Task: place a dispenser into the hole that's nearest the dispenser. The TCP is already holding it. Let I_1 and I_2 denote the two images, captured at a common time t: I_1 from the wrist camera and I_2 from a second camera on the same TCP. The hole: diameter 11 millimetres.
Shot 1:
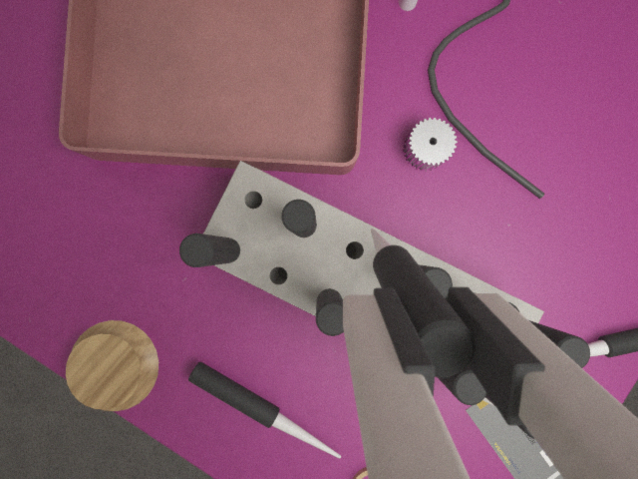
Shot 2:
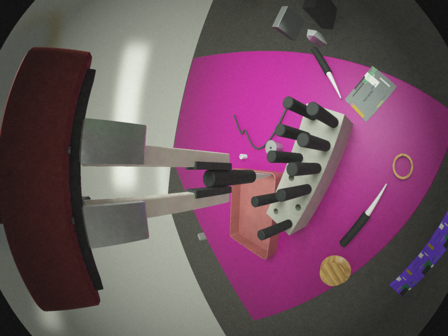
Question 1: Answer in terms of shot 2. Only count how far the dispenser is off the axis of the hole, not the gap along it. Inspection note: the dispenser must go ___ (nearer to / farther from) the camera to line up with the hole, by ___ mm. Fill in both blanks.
Nearer to, 10 mm

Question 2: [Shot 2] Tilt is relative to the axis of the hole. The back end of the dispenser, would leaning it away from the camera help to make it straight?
Yes

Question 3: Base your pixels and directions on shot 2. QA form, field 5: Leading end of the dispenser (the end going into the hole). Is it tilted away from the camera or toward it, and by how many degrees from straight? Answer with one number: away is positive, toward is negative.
16.5°

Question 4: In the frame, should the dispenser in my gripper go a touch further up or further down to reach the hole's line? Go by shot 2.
down

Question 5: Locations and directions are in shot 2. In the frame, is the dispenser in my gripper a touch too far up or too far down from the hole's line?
up

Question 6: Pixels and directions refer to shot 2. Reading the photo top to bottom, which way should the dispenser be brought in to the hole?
Toward the bottom
